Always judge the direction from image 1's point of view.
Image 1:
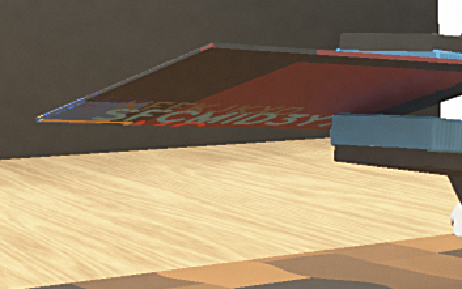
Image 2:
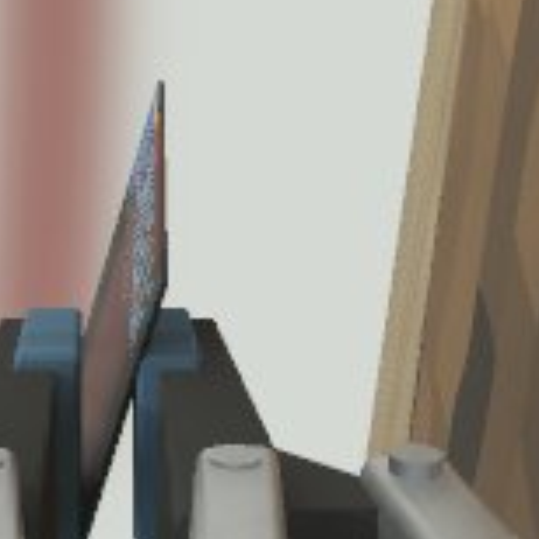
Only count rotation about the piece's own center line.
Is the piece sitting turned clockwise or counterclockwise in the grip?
counterclockwise

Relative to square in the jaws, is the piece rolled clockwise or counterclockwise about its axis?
counterclockwise
